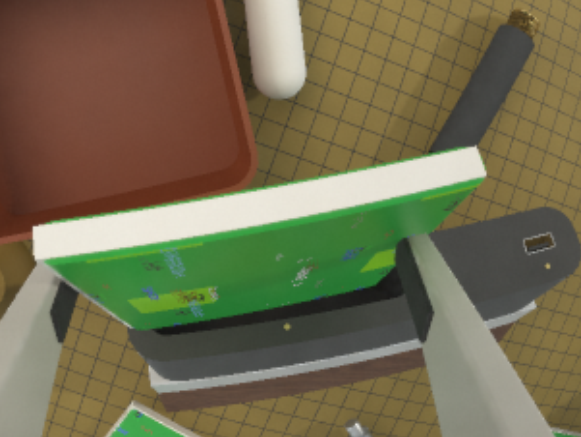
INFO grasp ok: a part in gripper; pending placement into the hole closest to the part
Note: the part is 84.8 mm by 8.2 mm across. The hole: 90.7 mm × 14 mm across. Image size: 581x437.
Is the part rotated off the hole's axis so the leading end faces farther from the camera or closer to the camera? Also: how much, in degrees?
6 deg farther

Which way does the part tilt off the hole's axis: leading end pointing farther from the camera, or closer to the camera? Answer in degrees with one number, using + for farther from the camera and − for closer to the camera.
6

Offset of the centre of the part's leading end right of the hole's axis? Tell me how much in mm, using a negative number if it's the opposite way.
-8.5

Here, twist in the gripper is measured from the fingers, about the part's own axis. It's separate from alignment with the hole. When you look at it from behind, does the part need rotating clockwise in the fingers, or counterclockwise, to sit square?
clockwise

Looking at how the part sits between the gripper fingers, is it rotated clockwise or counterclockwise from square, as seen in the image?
Counterclockwise

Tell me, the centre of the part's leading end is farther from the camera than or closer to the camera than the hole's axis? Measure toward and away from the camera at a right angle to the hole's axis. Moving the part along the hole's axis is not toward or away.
closer

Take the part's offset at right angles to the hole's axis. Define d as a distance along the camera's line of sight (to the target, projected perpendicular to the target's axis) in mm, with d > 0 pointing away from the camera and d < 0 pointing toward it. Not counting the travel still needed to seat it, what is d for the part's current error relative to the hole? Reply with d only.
-1.9

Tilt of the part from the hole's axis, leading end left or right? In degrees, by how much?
1 deg left
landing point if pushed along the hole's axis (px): [255, 300]
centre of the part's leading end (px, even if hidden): [256, 299]

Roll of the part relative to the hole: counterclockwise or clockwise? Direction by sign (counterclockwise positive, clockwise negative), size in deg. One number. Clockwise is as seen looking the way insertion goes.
2
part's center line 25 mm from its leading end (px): [258, 285]
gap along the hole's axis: 1.4 mm
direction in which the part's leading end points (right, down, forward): [0.00, 0.50, 0.87]
